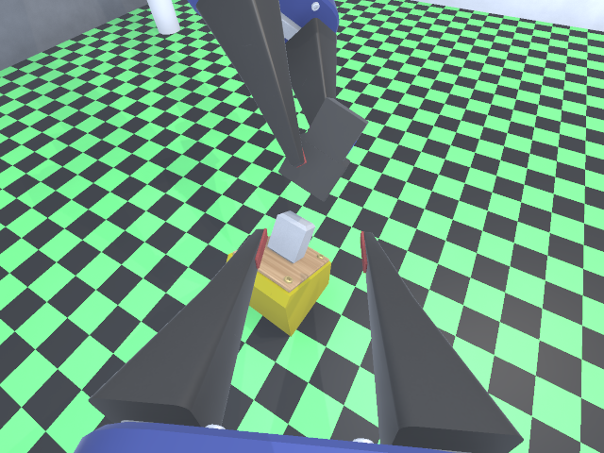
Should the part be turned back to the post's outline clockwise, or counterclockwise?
clockwise
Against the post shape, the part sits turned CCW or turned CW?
CCW
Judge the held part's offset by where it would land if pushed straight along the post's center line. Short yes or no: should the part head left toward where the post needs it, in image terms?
No
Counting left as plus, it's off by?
2.9 mm
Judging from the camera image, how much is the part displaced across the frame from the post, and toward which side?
2.9 mm toward the left
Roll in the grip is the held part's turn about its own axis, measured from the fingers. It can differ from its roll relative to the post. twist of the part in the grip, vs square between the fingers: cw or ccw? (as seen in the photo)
ccw
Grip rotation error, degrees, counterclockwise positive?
+27°
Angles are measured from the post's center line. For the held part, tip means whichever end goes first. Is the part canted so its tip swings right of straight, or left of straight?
Left
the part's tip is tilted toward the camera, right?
no
